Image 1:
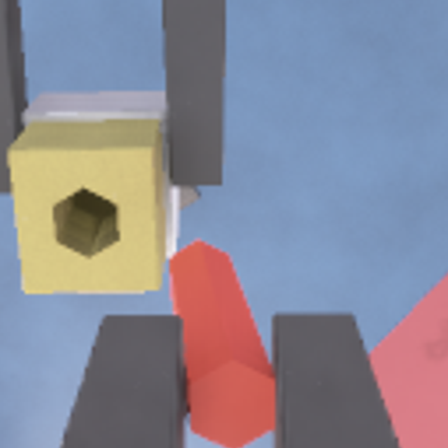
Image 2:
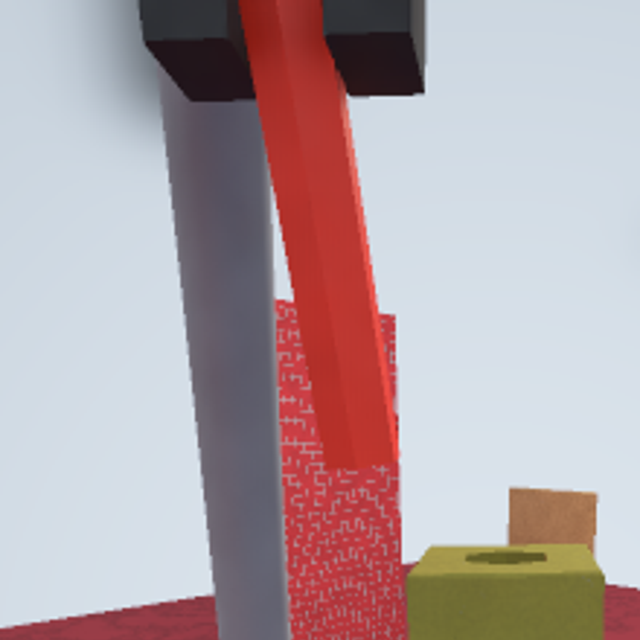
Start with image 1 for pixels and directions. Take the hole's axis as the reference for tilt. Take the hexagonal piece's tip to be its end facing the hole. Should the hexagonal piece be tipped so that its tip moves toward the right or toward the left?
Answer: Its tip should move toward the right.

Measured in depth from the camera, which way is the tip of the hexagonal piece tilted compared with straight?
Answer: Away from the camera

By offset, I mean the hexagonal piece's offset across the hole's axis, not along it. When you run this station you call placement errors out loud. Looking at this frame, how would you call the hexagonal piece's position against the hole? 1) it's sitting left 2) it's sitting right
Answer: 2

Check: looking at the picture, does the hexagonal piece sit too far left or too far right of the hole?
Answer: Too far right
